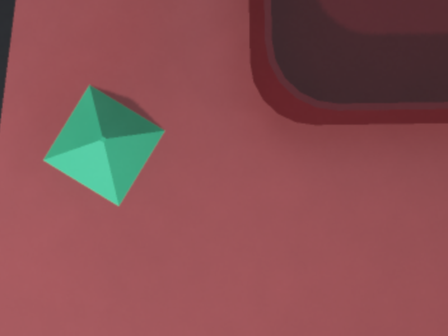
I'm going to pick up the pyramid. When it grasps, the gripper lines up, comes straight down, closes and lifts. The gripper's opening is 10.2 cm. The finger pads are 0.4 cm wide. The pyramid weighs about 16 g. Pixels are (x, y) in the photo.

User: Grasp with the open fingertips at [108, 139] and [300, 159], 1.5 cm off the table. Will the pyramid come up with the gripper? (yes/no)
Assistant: no
